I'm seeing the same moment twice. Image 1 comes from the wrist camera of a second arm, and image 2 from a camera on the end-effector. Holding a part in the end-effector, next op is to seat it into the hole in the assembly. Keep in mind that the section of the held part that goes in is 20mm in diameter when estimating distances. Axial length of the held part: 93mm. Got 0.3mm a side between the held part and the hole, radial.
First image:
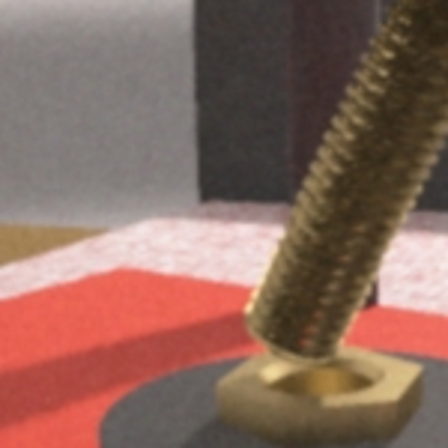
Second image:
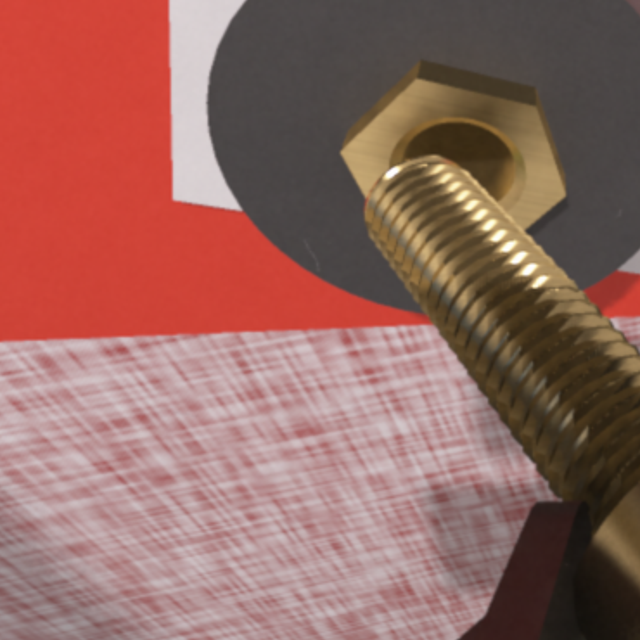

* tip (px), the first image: x=289, y=336
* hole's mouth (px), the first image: x=321, y=375
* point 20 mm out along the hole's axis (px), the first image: x=319, y=274
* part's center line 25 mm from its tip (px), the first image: x=341, y=229
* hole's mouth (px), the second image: x=459, y=174
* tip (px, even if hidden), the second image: x=418, y=202
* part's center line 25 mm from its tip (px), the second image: x=482, y=278
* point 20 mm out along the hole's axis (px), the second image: x=450, y=241
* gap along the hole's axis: 7.2 mm
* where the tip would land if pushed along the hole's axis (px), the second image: x=423, y=180
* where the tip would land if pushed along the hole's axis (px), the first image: x=291, y=371
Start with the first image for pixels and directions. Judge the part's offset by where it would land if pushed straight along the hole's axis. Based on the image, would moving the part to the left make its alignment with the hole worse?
Yes
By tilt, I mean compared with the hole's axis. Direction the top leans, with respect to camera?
Toward the camera.
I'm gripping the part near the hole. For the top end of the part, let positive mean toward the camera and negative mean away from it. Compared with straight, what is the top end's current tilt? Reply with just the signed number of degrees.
16
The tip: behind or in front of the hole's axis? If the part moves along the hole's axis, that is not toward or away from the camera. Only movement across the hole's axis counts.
behind
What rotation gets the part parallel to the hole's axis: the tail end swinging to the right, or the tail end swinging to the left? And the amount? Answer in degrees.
24 degrees left
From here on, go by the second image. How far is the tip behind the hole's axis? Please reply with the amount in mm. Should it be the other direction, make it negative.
2.4
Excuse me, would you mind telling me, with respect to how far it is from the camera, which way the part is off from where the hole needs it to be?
Too far from the camera
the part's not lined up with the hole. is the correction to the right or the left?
to the right
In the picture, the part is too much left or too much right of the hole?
Too much left
